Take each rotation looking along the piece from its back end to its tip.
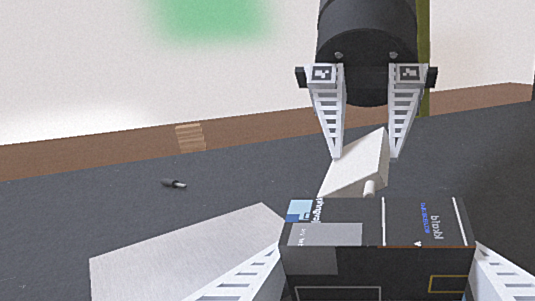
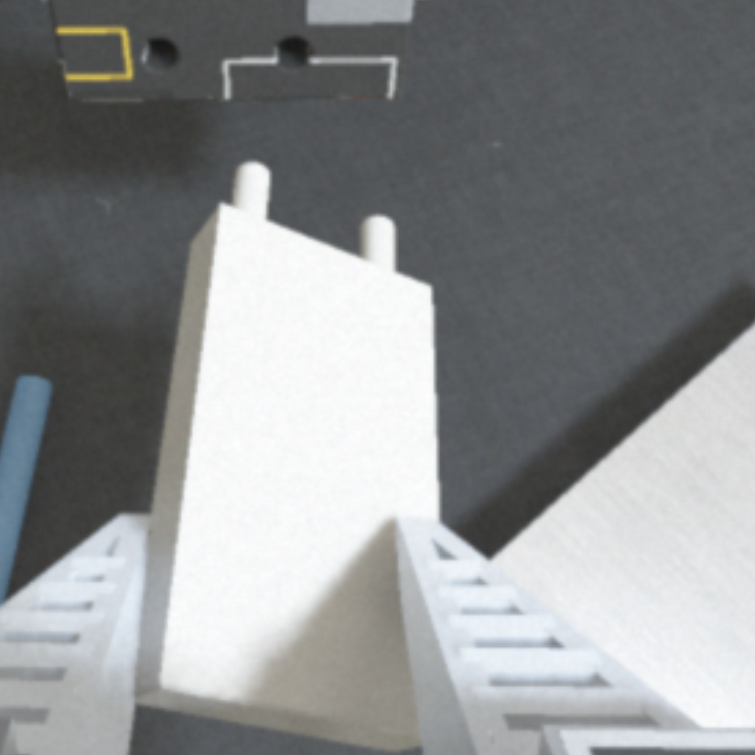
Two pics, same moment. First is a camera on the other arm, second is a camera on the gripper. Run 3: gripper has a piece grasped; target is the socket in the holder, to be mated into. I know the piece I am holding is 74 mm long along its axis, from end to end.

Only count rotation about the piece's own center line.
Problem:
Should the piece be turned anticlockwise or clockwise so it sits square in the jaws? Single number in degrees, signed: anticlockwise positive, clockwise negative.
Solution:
28
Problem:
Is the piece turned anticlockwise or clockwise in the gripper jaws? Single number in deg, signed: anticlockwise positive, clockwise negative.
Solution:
-28
